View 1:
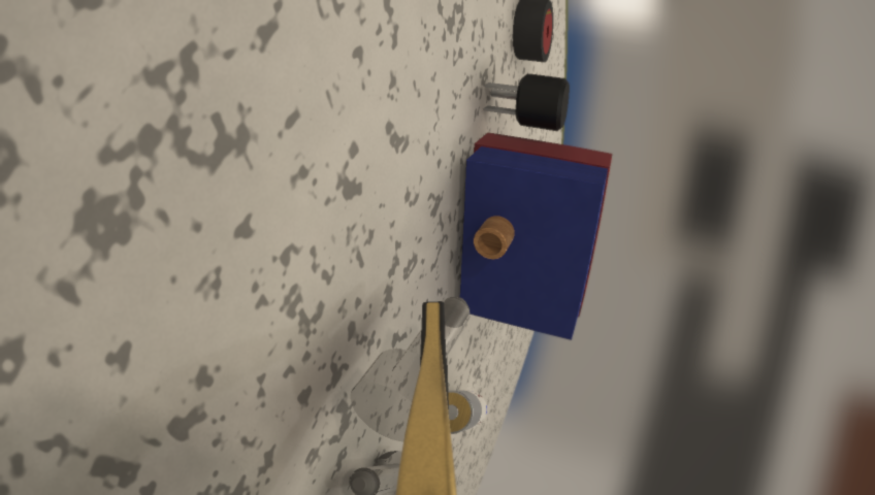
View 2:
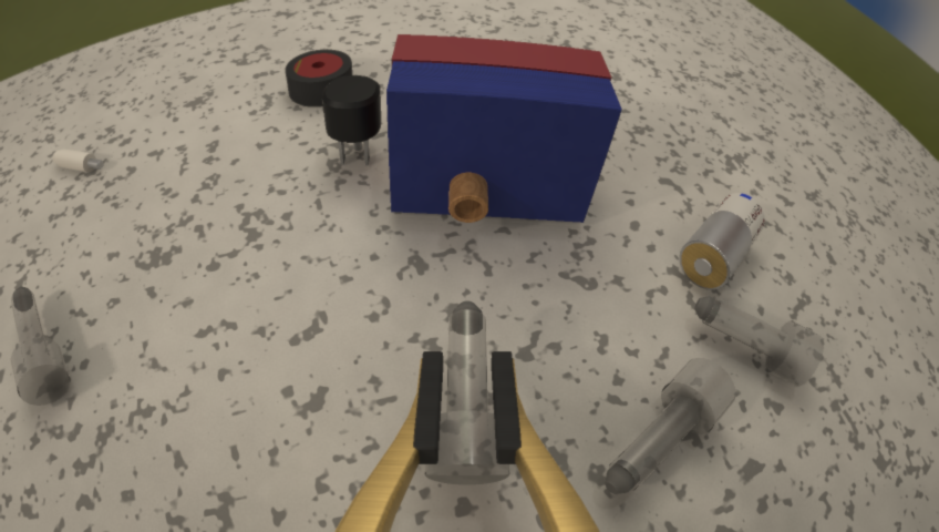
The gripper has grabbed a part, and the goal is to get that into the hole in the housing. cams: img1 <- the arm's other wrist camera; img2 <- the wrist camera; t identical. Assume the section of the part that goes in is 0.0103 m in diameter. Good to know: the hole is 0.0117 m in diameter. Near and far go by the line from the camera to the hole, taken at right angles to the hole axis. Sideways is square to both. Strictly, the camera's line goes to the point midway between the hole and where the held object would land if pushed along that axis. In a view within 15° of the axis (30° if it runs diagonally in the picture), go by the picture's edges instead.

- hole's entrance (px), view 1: (489, 244)
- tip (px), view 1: (459, 303)
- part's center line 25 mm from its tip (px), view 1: (433, 343)
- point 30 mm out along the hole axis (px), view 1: (467, 277)
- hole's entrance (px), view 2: (468, 209)
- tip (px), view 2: (467, 305)
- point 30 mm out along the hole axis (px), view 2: (468, 268)
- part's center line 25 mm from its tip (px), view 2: (467, 371)
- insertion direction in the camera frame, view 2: [0.00, -0.79, 0.62]
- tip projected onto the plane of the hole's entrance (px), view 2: (467, 203)
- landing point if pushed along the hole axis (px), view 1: (497, 244)

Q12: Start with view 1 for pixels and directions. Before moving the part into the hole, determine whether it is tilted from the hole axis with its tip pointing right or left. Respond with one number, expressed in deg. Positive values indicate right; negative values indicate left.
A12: 0.0

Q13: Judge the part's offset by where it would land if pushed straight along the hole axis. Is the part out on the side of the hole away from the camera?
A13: No

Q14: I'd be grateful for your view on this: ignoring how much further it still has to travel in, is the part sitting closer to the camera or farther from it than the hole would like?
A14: closer
